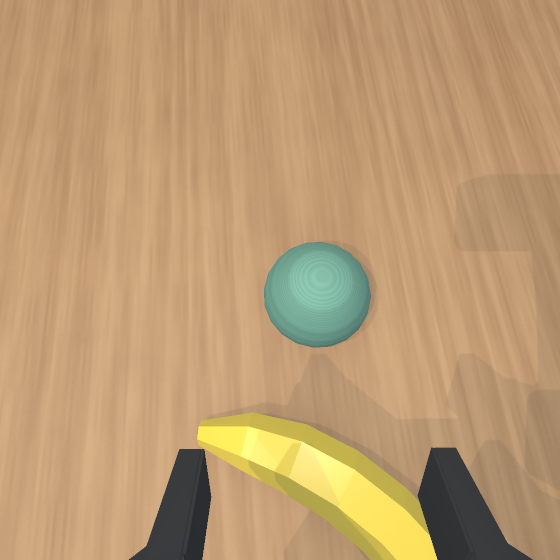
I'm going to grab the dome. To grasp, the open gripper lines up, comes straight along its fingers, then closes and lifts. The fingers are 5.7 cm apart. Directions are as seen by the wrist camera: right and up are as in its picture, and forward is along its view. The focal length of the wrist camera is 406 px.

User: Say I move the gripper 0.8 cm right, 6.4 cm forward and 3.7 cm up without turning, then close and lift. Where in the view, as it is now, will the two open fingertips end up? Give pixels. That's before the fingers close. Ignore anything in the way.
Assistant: (253, 313) and (389, 312)

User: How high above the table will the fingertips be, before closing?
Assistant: 1.5 cm

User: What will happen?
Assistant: It slips out as the fingers close.

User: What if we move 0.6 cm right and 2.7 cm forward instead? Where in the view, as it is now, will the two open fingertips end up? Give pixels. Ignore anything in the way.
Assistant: (240, 435) and (412, 434)

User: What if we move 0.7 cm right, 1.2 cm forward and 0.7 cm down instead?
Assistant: (239, 478) and (434, 477)
